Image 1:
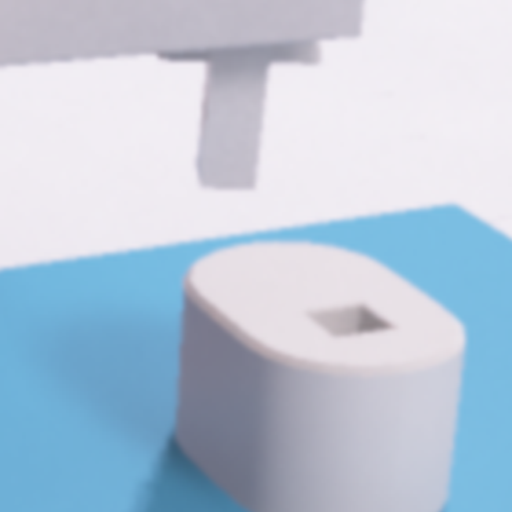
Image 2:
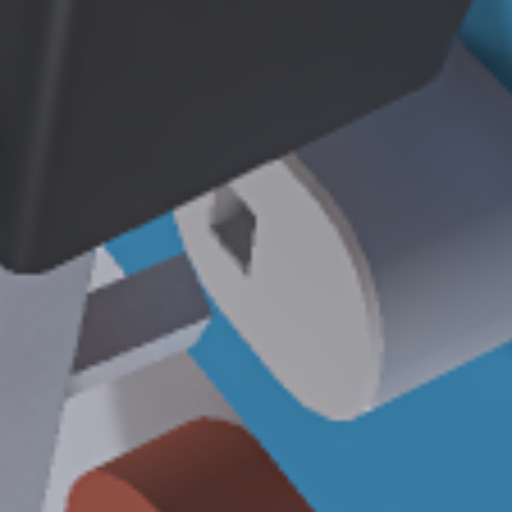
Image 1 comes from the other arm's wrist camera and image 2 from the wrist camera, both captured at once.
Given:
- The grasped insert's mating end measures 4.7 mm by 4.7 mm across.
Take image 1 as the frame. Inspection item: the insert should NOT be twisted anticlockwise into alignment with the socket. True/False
False
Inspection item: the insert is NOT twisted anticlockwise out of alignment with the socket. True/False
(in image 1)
True
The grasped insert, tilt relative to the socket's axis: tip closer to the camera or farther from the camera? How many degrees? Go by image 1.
farther, 4°
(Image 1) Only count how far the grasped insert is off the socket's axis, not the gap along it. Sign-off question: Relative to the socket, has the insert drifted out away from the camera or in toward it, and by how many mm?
Out away from the camera, 5.2 mm
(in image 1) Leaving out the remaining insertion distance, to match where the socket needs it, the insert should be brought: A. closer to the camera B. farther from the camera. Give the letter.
A
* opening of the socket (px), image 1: (348, 319)
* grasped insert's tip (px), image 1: (225, 178)
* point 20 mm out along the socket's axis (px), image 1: (369, 93)
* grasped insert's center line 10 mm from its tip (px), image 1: (236, 70)
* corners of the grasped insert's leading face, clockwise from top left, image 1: (195, 166), (251, 168), (255, 191), (198, 189)
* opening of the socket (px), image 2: (231, 223)
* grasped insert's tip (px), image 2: (191, 298)
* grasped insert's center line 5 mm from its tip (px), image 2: (125, 326)
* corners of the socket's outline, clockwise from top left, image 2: (215, 171), (254, 217), (246, 274), (208, 228)
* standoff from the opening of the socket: 1.01 cm
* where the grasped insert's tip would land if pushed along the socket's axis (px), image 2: (319, 235)
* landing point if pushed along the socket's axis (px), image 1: (218, 286)
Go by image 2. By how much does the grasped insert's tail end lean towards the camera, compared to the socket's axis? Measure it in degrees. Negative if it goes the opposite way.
-3
